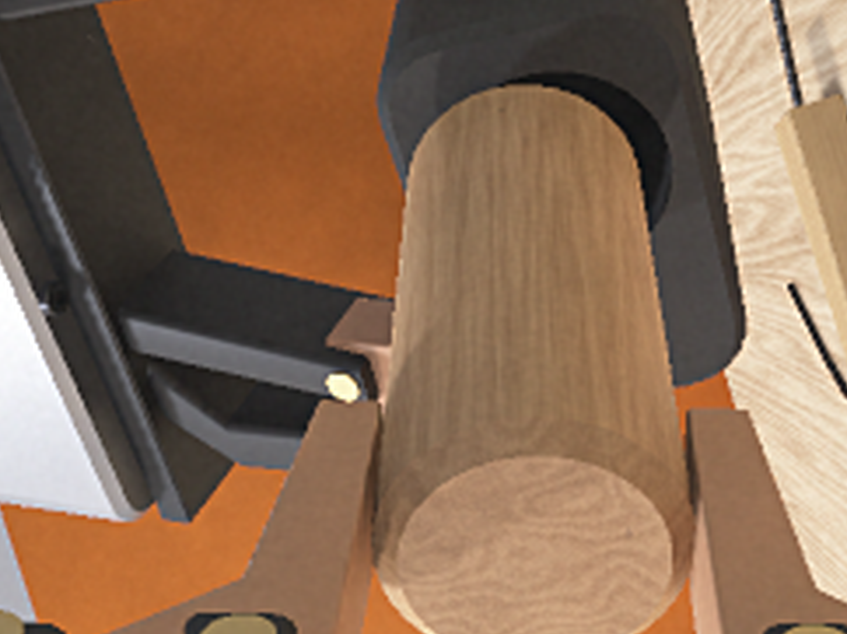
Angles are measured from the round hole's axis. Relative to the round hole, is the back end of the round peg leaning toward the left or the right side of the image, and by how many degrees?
Toward the right side, 2 degrees
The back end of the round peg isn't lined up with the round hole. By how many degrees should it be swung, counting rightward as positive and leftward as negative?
-2°
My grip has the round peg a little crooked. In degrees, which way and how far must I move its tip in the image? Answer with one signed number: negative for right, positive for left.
-2°
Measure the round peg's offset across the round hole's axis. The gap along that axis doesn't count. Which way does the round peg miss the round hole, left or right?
left
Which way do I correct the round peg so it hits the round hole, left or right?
right
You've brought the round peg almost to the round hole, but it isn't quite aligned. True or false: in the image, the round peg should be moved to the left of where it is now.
False
